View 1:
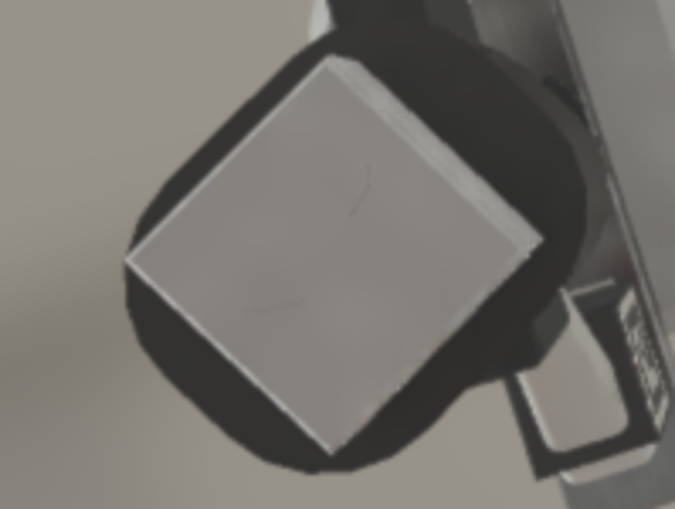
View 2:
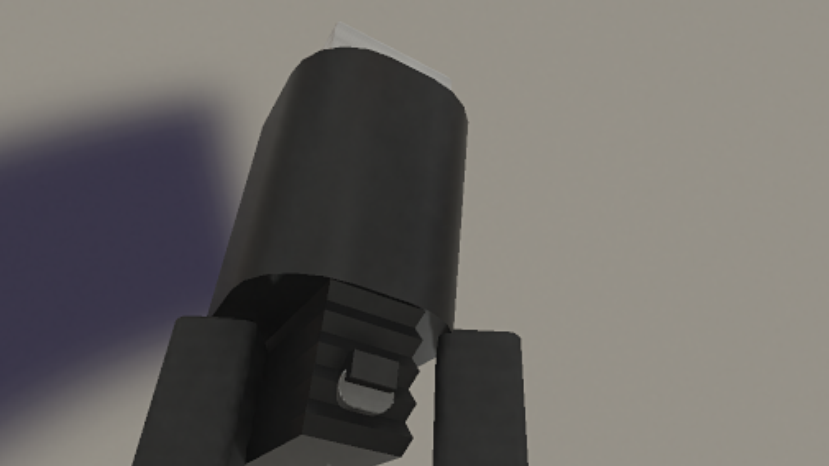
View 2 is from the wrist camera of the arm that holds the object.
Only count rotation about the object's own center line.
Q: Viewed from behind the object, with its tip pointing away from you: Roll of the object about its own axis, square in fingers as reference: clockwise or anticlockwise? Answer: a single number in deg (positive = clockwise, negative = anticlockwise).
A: 28

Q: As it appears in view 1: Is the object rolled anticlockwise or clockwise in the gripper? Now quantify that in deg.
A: Anticlockwise, 28°

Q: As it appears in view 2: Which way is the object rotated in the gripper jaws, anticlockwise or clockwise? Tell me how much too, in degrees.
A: Clockwise, 28°

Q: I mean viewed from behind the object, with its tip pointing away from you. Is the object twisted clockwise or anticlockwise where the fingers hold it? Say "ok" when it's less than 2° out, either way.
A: Clockwise
